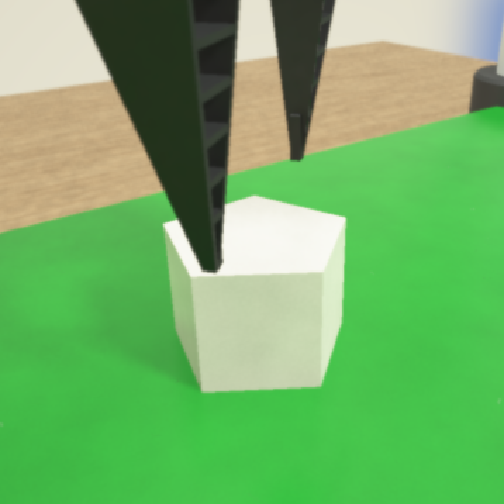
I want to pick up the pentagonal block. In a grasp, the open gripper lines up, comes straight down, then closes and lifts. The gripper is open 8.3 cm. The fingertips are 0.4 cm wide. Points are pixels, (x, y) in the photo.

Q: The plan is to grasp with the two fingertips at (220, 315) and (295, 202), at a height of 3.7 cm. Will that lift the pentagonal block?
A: Yes
